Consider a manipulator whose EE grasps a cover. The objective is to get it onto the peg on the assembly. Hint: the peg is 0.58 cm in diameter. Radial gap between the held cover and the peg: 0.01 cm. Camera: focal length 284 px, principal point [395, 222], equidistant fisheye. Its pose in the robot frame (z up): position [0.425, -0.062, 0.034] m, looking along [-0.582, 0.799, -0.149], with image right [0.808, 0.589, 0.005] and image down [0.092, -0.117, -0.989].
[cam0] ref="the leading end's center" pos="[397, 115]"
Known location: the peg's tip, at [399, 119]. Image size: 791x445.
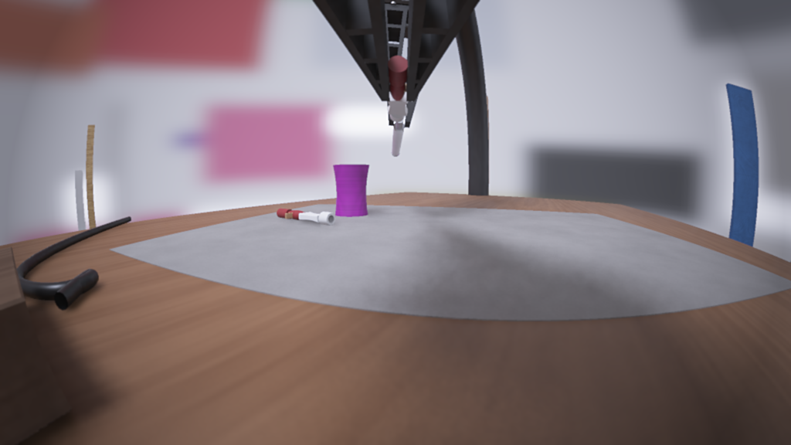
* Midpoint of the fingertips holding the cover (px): [398, 90]
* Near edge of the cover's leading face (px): [396, 122]
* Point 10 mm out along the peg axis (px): [400, 114]
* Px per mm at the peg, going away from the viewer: 1.3
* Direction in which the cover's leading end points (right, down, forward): [0.00, -0.03, 1.00]
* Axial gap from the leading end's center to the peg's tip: 10.9 mm
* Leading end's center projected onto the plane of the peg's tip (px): [396, 120]

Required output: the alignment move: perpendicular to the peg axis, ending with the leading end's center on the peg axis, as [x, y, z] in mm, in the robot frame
[1.6, 1.4, 1.1]

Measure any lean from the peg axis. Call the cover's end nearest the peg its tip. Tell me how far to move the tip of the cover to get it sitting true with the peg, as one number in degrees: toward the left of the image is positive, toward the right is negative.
2°

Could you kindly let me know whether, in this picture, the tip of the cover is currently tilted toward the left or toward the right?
The tip is tilted toward the right.

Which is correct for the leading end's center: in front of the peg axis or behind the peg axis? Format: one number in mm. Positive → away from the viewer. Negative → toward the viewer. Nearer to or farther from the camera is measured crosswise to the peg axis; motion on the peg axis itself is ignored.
-1.3

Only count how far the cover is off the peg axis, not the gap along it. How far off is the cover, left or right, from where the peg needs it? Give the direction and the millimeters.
2.0 mm left

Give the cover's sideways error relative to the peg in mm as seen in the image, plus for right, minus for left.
-2.0 mm
